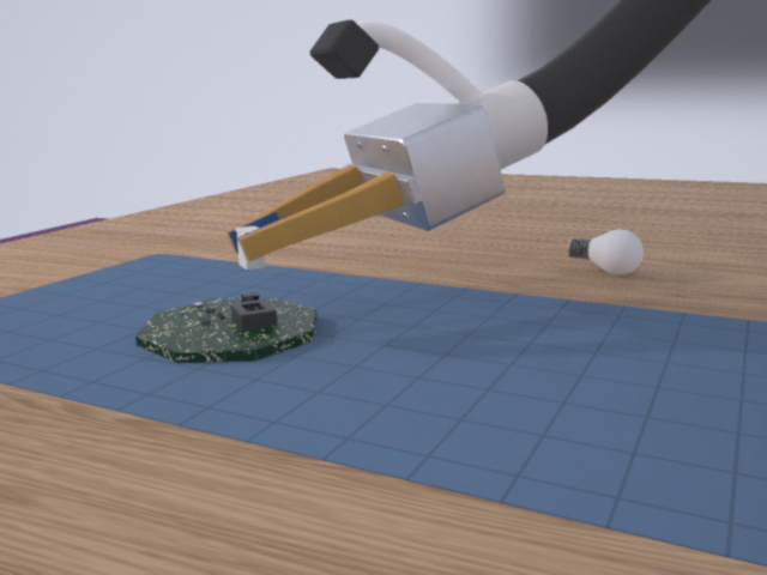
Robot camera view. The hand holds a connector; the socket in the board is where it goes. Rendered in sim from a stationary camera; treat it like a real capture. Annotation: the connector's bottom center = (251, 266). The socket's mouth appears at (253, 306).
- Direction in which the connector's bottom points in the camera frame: [0.01, 0.96, 0.26]
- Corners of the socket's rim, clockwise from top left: (240, 304), (258, 302), (266, 309), (247, 311)
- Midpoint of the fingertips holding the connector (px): (237, 246)

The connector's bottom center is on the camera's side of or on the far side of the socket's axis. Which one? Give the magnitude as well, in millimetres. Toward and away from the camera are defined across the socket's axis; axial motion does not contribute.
Hard to tell from this view: probably between 11.0 mm to the camera's side and 0.0 mm. I'd look again from closer, or from another side.
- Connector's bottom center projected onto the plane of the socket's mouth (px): (254, 307)

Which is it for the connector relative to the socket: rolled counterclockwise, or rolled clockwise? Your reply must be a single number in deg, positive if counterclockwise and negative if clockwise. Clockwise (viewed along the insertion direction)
2.5

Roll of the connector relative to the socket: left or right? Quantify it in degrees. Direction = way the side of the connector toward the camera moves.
Right, 2.5 deg
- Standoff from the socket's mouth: 25.2 mm
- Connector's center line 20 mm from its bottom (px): (249, 232)

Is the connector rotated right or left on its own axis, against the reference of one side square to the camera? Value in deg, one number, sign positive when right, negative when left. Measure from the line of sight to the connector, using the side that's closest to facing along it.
16.6
